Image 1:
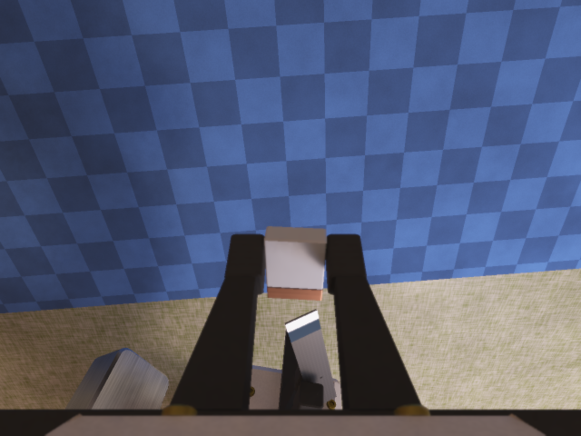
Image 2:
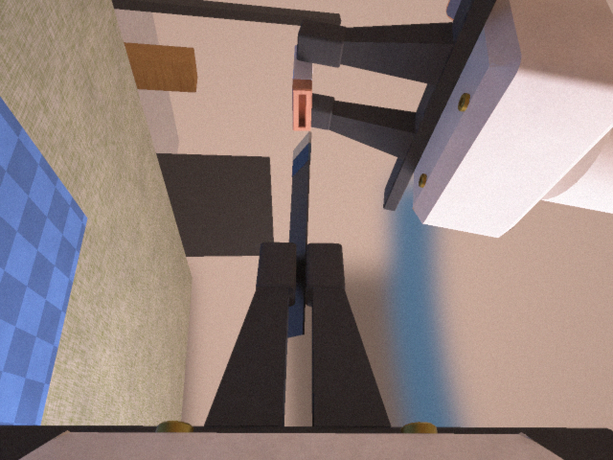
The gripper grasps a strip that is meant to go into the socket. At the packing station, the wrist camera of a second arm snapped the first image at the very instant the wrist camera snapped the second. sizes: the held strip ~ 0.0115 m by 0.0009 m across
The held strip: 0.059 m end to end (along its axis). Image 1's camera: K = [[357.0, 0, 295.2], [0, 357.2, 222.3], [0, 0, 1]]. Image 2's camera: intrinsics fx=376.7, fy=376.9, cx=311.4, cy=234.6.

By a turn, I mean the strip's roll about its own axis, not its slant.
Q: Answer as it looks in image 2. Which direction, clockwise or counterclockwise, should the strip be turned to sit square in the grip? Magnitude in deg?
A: 25 degrees counterclockwise
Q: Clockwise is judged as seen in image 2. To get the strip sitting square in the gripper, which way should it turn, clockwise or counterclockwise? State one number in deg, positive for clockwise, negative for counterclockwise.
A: -25
